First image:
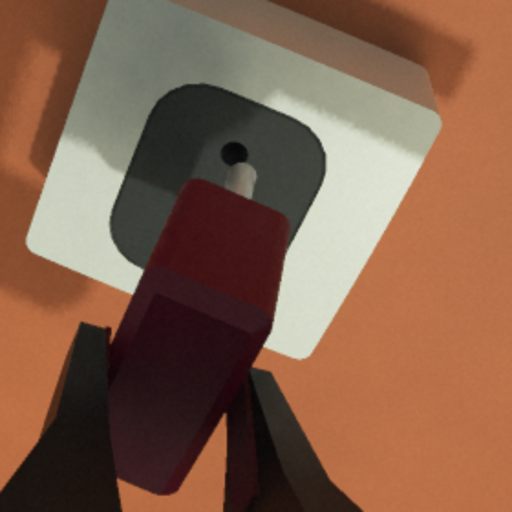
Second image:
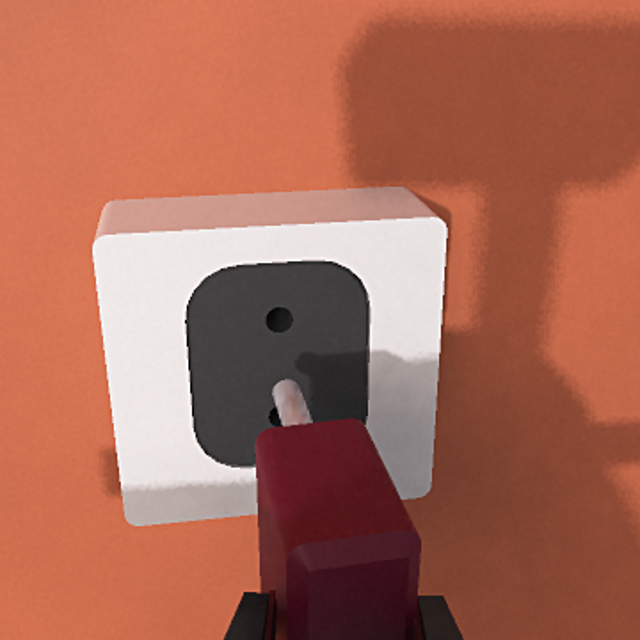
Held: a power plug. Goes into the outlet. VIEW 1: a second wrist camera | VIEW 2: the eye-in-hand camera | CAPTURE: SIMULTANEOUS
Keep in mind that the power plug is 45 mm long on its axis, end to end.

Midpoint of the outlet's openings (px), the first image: (214, 198)
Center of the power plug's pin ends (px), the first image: (219, 224)
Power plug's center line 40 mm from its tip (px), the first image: (166, 377)
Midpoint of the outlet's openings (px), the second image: (280, 369)
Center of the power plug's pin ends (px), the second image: (286, 440)
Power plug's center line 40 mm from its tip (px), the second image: (345, 625)
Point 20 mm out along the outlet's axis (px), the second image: (296, 426)
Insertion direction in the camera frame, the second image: [-0.15, -0.40, 0.90]
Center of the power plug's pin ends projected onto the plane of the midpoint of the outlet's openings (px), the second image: (274, 395)
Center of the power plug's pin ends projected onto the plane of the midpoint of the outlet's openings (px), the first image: (230, 178)
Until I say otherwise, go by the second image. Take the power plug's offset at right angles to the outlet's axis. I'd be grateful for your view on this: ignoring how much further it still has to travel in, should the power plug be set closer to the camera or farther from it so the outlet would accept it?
closer
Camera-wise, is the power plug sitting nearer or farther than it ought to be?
farther
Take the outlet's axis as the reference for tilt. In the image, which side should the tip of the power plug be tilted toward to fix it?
Right
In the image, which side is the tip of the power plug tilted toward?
Left
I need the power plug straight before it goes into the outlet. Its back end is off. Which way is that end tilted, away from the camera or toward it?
Away from the camera.
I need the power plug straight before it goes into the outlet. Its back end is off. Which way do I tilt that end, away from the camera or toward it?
Toward the camera.
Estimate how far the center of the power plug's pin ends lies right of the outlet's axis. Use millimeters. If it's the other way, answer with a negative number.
-2
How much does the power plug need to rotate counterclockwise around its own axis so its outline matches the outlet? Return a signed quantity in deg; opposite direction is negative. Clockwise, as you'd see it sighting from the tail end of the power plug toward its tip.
0
